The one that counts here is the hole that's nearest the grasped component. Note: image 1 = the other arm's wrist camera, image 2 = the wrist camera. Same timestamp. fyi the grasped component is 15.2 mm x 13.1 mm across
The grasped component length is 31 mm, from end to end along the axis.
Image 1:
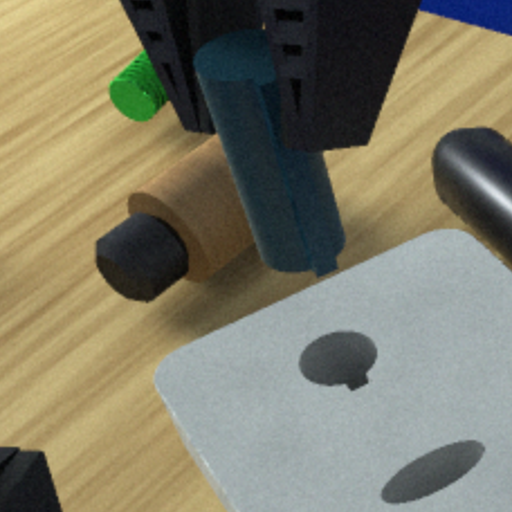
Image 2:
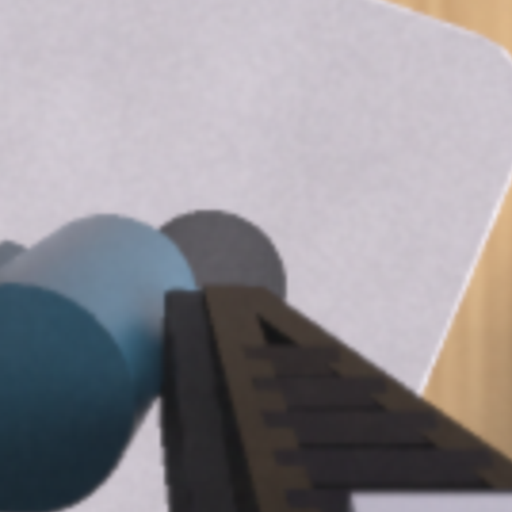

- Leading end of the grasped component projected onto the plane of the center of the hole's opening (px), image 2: [158, 247]
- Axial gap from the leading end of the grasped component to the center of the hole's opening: 29 mm
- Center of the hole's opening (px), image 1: [338, 357]
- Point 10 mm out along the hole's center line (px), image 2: [197, 305]
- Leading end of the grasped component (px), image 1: [302, 244]
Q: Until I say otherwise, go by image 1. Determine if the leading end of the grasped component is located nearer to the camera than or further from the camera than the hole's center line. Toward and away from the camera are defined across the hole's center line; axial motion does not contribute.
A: Nearer
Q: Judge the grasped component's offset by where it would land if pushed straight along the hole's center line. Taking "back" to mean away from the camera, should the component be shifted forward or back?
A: back
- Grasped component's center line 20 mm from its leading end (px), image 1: [267, 129]
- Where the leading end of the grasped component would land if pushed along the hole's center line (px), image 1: [344, 379]
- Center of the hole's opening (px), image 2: [209, 285]
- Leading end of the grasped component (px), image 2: [107, 303]
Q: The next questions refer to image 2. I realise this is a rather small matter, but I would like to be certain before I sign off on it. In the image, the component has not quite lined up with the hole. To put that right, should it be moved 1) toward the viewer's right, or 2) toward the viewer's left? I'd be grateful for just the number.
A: 1
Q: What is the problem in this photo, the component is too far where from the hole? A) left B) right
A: A
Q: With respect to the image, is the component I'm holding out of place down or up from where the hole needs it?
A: up
